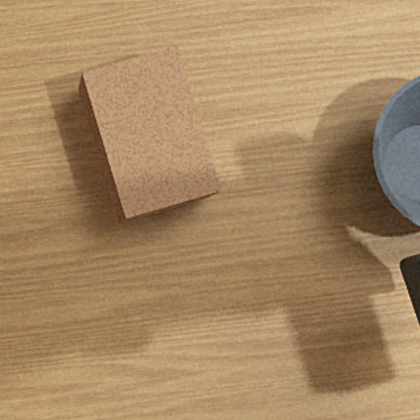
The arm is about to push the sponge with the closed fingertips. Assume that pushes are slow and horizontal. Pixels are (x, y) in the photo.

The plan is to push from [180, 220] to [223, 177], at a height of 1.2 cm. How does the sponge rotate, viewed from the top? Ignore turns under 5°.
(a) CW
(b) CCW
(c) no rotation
b
